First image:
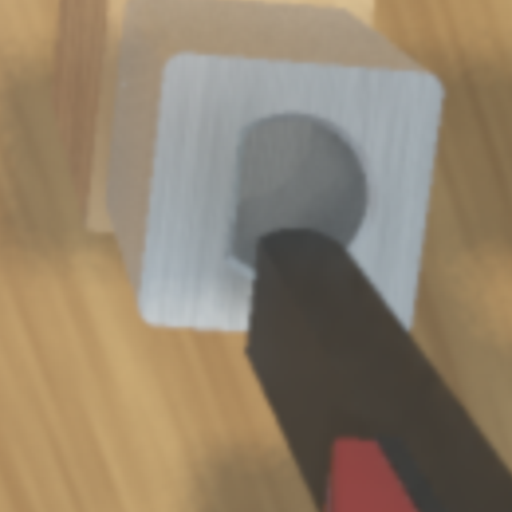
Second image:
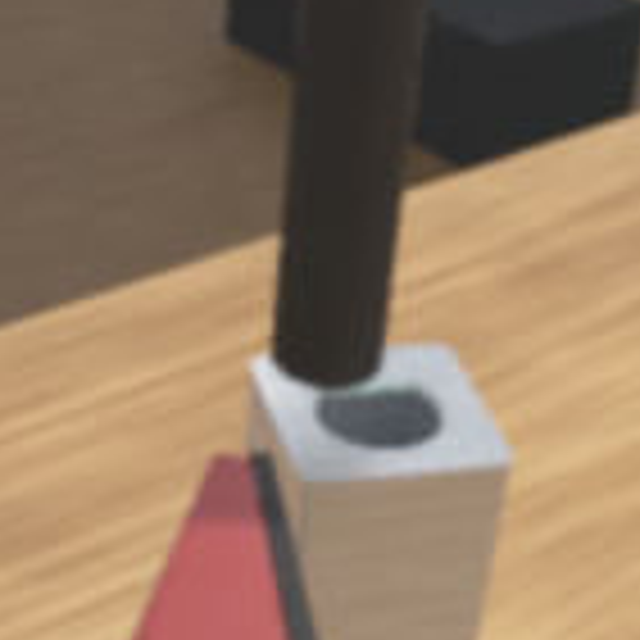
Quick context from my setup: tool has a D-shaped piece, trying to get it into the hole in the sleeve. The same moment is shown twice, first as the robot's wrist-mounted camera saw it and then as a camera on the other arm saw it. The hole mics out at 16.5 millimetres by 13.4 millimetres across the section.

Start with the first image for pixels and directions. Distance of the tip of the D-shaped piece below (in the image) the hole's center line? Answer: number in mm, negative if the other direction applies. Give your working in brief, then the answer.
Leading end at (291, 297), hole at (289, 200)
Gap along the axis ≈ 8.2 mm
Pushed straight in, it lands at (278, 274)
Its miss has a component of 74.5 px down in the image
Scale that way ≈ 9.45 px/mm
Offset = 74.5 / 9.45 = 7.9 mm
Final answer: 7.9
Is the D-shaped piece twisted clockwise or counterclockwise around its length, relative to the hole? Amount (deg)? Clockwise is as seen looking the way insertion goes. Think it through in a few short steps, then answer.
Across its leading end, its midline runs from (235, 293) to (348, 301)
Matched to the hole, that would run from (235, 293) to (348, 301)
So it's rolled about 0°
Final answer: 0°
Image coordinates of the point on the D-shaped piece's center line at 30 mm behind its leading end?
(350, 397)
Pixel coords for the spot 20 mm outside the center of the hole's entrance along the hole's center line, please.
(325, 251)
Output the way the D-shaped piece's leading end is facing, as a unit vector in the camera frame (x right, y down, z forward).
[-0.05, -0.24, 0.97]
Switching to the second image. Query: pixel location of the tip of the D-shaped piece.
(326, 359)
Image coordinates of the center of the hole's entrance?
(379, 409)
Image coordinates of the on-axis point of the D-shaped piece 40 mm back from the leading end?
(355, 70)
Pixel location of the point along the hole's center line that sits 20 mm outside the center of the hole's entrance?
(395, 276)
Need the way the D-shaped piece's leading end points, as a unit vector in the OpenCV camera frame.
[-0.05, 0.87, 0.50]
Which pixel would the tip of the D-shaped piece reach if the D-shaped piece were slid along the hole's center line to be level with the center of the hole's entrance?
(320, 413)
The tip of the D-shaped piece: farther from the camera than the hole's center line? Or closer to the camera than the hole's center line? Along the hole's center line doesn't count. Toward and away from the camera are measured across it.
closer
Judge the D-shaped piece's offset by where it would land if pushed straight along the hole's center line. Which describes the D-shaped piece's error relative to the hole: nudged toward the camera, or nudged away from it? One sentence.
It's nudged toward the camera.
